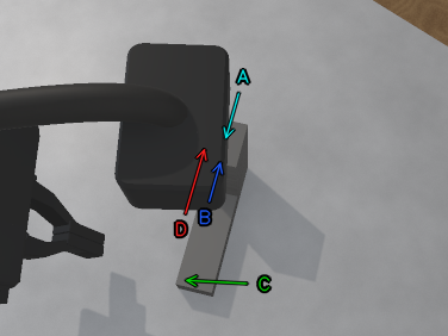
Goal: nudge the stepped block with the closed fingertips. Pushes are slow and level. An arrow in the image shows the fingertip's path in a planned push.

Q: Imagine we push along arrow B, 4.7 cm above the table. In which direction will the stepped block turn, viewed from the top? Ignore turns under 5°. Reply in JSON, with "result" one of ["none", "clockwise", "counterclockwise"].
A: {"result": "none"}

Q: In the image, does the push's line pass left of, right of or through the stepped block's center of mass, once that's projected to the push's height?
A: Through it
